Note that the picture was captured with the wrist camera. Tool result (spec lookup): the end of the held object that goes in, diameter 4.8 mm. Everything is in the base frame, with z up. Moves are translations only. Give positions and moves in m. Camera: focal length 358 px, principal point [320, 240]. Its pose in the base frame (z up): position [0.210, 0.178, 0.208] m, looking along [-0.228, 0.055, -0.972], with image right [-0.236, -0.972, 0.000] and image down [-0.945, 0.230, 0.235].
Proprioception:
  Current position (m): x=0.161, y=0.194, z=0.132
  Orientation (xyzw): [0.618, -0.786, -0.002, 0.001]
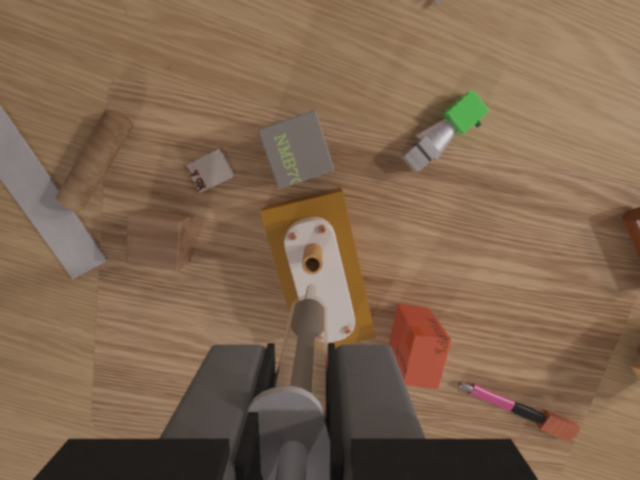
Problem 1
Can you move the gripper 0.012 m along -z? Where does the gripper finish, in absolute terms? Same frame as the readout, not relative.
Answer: x=0.161, y=0.194, z=0.120

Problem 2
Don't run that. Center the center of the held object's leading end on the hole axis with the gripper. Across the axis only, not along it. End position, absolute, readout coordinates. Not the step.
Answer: x=0.164, y=0.194, z=0.132
